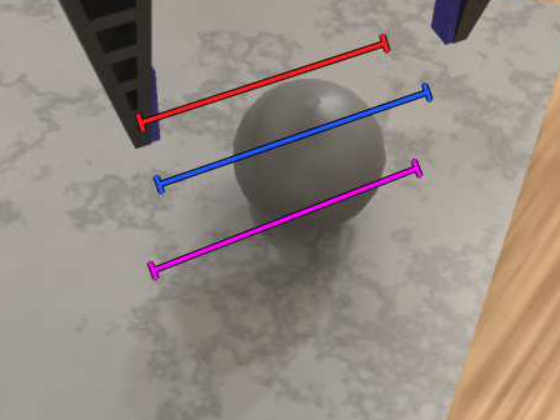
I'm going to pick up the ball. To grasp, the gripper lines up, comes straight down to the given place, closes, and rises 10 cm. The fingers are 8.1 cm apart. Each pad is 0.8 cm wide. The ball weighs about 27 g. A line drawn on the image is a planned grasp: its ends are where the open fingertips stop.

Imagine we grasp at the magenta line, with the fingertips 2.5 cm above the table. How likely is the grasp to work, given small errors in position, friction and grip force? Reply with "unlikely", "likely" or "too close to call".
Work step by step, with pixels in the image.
Open fingertips: (153, 270) and (416, 168)
Way in: clear.
The fingers overlap it by 1.2 cm from their tips.
They only catch its edge, so the first finger pushes it aside.
Answer: unlikely
